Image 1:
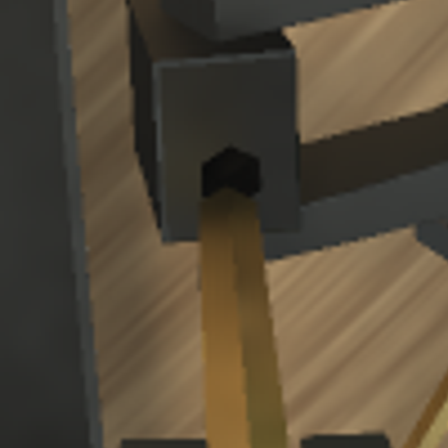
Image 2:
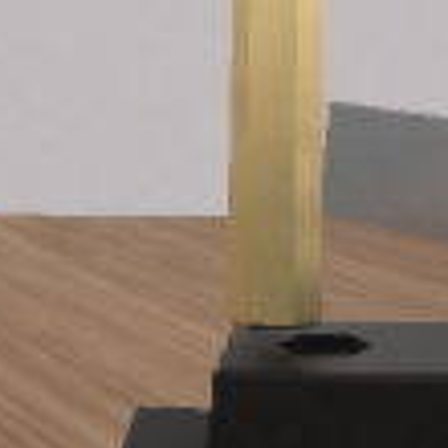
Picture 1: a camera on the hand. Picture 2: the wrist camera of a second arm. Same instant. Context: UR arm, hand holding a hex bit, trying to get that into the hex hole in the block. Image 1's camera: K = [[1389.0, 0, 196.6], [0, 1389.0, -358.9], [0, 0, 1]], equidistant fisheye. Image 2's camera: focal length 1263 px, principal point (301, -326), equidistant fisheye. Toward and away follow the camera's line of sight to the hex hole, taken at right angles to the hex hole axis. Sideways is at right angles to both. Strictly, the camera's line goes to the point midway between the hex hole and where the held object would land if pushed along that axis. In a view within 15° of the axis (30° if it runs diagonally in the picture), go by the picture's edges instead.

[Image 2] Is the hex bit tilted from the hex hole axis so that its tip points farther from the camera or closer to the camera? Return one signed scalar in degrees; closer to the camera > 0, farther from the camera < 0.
+7
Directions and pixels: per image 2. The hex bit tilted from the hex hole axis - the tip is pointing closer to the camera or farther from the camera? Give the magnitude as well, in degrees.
closer, 7°
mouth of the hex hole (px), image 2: (324, 345)
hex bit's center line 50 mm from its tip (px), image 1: (244, 420)
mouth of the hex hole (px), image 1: (231, 177)
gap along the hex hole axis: 1.5 mm
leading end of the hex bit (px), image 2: (273, 325)
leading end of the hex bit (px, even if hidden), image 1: (227, 214)
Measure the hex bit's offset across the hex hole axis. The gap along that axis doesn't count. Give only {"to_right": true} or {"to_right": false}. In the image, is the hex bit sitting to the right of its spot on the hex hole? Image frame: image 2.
{"to_right": false}
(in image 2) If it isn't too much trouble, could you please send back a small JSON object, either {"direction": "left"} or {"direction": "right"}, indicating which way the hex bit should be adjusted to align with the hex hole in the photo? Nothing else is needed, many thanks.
{"direction": "right"}
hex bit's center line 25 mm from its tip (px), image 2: (277, 56)
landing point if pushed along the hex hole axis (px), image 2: (273, 340)
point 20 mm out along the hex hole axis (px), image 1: (259, 239)
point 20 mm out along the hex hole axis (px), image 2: (328, 129)
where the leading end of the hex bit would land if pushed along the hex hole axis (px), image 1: (225, 210)
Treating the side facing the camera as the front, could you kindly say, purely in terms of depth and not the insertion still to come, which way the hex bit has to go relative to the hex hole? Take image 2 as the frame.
Toward the front
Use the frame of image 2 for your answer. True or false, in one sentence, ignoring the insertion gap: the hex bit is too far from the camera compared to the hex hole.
True, it is too far from the camera.
